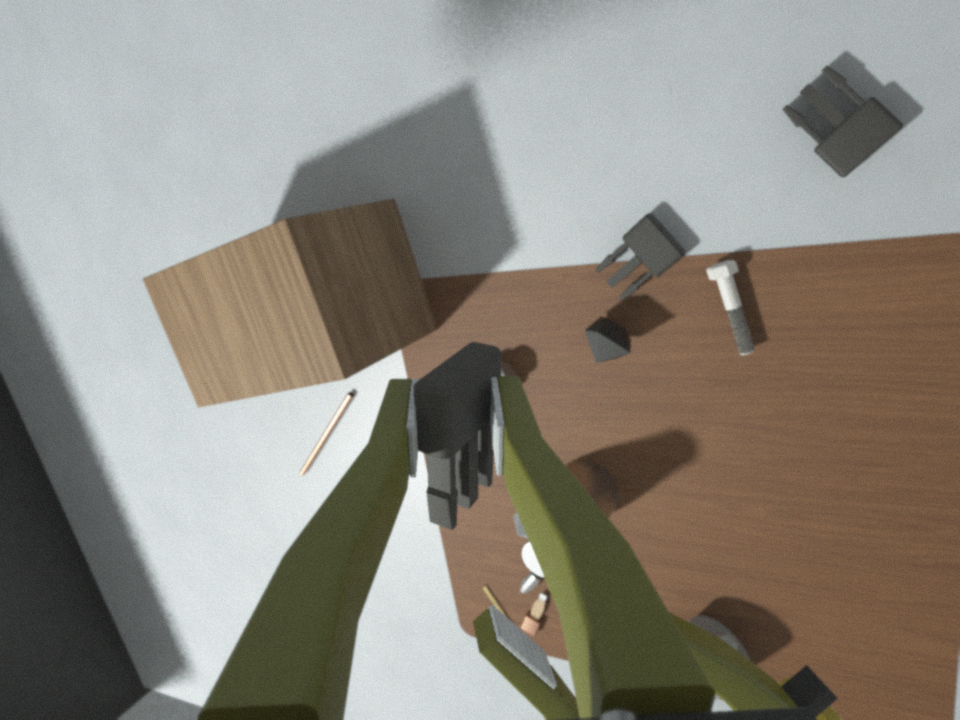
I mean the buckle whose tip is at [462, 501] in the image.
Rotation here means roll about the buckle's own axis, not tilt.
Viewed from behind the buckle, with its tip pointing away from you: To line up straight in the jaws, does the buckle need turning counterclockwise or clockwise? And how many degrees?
counterclockwise, 30.6 degrees
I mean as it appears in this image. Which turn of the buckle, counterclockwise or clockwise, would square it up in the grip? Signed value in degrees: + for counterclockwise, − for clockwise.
30.6
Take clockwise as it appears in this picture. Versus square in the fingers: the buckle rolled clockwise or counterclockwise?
clockwise
